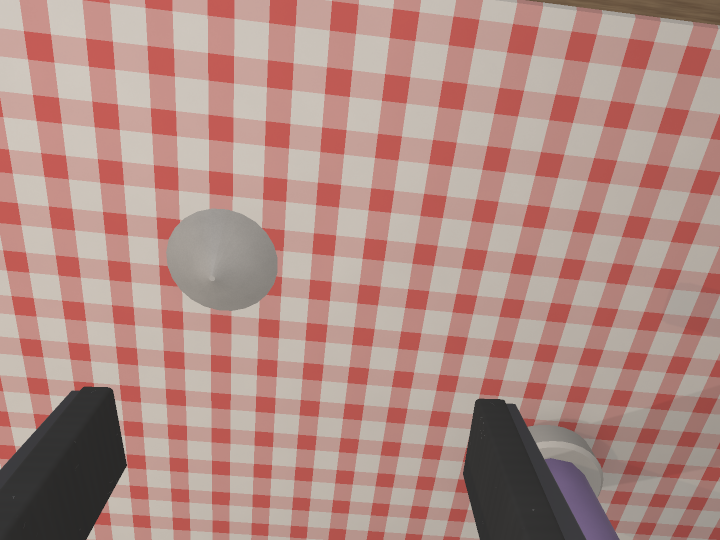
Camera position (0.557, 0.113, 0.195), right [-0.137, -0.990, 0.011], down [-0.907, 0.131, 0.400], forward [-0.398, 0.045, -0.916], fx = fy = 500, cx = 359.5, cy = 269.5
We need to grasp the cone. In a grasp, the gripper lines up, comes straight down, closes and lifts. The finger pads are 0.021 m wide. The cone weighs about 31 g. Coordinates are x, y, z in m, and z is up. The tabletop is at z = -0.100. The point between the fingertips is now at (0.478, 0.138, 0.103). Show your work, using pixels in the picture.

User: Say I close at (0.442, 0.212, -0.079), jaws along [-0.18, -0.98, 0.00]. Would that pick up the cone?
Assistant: Open fingertips: (151, 279) and (286, 284)
Their height above the table: 0.021 m
Way in: clear.
The fingers overlap it by 0.005 m from their tips.
They meet a corner or a slope.
That's too steep for friction to hold.
Answer: No.
